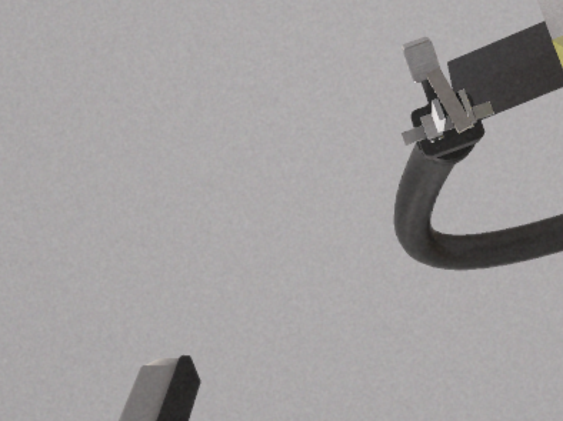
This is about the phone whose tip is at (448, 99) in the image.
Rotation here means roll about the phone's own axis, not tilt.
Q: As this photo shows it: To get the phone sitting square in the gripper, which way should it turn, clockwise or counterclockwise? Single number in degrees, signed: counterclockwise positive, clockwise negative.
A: -10
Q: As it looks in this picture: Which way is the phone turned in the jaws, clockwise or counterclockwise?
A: counterclockwise
